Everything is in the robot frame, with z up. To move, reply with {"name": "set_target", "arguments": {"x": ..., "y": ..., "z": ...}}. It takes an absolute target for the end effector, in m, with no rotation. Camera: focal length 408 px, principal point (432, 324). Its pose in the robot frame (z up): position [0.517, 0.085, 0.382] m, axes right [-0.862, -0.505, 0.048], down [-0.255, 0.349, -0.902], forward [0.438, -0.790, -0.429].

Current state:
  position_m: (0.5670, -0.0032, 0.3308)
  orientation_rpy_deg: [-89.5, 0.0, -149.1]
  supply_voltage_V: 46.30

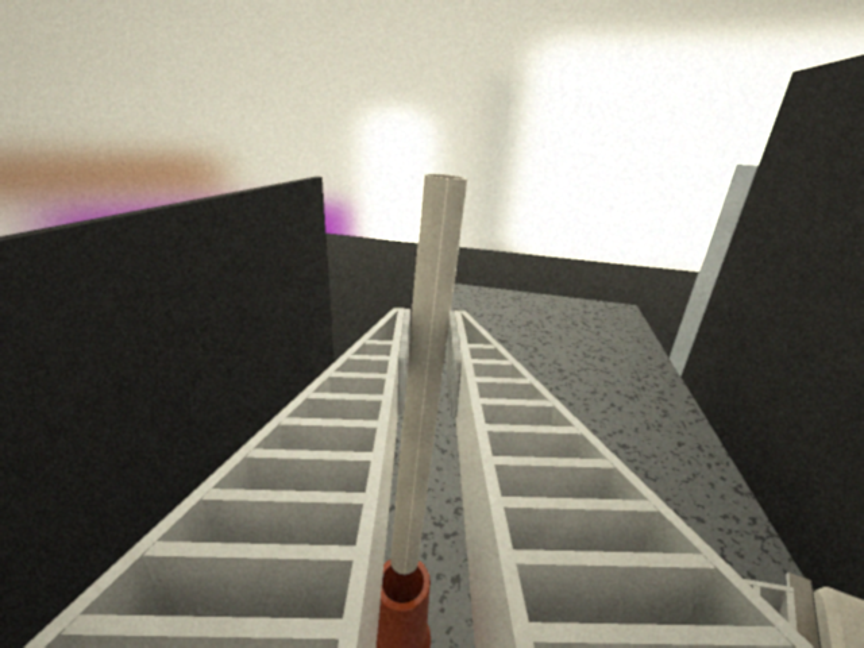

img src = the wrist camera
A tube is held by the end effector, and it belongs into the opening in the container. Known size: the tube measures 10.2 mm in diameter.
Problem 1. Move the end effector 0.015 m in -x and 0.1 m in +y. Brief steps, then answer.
Now at (0.5670, -0.0032, 0.3308)
Move by (-0.0150, 0.1000, 0.0000)
x: 0.5670 - 0.0150 = 0.5520
y: -0.0032 + 0.1000 = 0.0968
z: 0.3308 + 0.0000 = 0.3308
Final answer: {"name": "set_target", "arguments": {"x": 0.5520, "y": 0.0968, "z": 0.3308}}
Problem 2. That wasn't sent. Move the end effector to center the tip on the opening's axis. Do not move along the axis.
{"name": "set_target", "arguments": {"x": 0.5669, "y": -0.0024, "z": 0.3308}}
